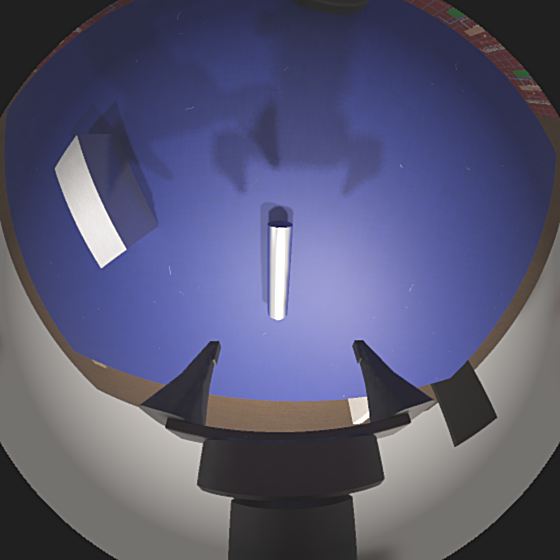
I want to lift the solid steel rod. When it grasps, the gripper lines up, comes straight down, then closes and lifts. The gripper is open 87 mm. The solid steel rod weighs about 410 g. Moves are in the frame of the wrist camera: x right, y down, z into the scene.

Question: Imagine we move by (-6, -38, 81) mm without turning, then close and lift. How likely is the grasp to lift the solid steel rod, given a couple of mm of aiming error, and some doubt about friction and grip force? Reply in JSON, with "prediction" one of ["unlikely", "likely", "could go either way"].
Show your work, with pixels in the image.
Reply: Open fingertips: (236, 282) and (321, 283)
Their height above the table: 29 mm
Way in: clear.
Between the pads: nothing. They close 4 mm short of it.
Answer: {"prediction": "unlikely"}

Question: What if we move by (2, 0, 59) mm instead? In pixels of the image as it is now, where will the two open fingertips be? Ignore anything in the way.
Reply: (240, 324) and (333, 324)

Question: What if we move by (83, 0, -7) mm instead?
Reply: (350, 346) and (447, 333)

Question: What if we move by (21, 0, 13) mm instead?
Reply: (254, 339) and (372, 335)

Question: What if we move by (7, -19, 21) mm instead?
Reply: (236, 310) and (353, 309)

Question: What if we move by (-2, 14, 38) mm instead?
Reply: (232, 345) and (334, 345)

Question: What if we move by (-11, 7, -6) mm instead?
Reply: (202, 356) and (339, 357)

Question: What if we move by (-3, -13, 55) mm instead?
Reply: (233, 311) and (329, 311)

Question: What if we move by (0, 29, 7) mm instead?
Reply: (226, 378) and (346, 377)
